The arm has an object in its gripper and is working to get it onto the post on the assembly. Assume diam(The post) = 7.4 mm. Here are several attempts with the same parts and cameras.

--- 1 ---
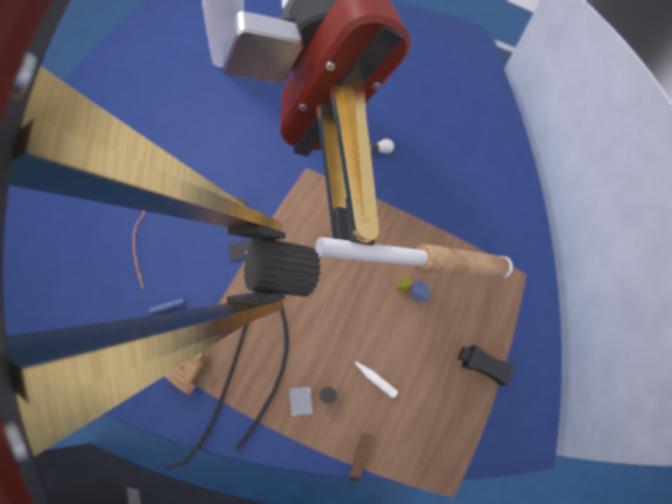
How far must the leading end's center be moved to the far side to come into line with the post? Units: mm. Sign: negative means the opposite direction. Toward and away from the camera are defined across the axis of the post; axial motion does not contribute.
+1.8

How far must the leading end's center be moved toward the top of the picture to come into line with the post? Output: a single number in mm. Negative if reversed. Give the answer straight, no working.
+10.0

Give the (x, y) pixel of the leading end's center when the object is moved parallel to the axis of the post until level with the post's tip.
(319, 272)

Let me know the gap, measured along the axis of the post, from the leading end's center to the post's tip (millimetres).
5.4 mm

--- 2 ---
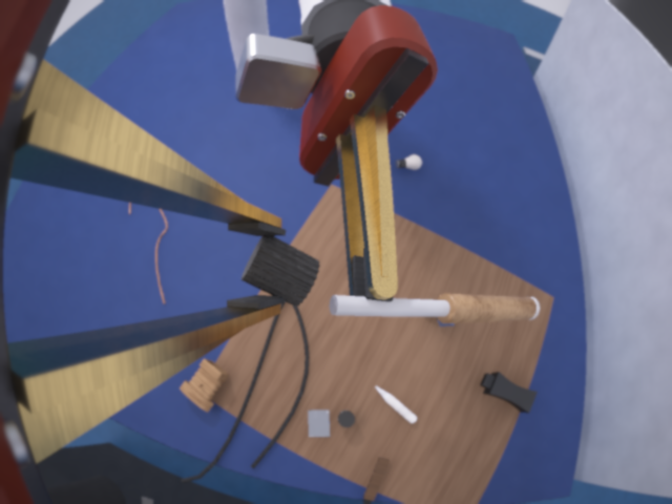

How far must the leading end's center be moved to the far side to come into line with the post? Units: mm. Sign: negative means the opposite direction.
-3.4

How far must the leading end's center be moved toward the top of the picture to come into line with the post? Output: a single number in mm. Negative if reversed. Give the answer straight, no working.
-7.4

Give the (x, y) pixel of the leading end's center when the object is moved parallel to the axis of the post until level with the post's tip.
(330, 285)

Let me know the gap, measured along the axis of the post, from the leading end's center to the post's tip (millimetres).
9.9 mm

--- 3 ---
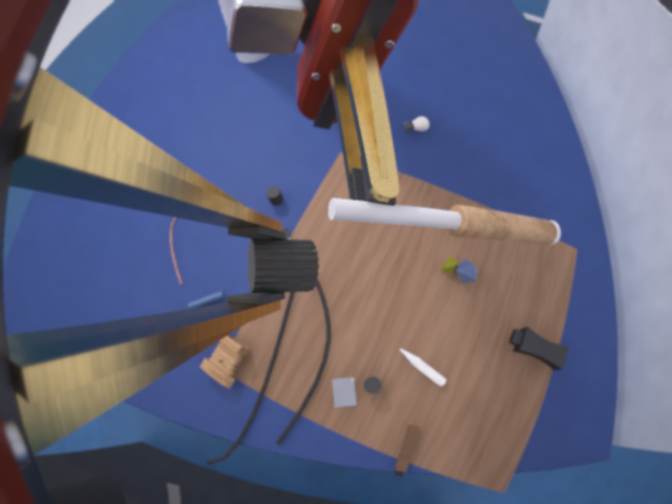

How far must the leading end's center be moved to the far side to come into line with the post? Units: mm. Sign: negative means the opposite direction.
-9.3

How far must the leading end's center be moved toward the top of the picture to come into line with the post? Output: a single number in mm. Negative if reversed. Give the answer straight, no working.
+20.5

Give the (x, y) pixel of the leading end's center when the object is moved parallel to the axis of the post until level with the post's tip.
(321, 265)

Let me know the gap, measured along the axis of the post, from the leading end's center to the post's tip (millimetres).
4.4 mm

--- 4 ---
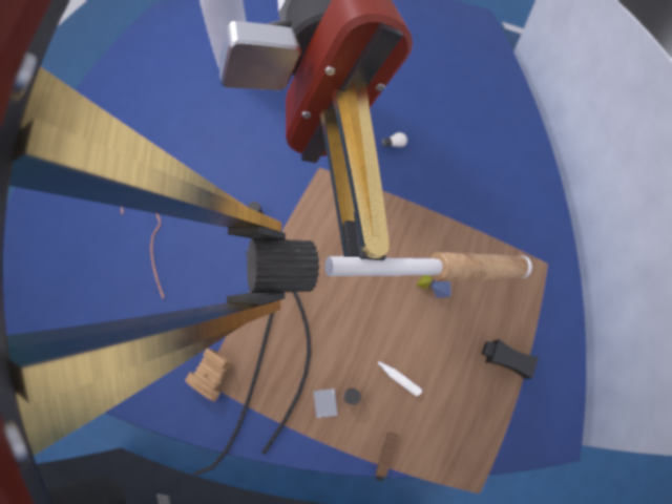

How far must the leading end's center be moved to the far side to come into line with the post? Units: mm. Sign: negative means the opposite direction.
0.0

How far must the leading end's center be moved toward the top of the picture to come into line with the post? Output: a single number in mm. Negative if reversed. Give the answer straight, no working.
0.0

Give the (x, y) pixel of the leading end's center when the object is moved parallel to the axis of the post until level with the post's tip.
(328, 266)

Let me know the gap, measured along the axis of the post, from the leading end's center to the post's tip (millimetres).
7.9 mm
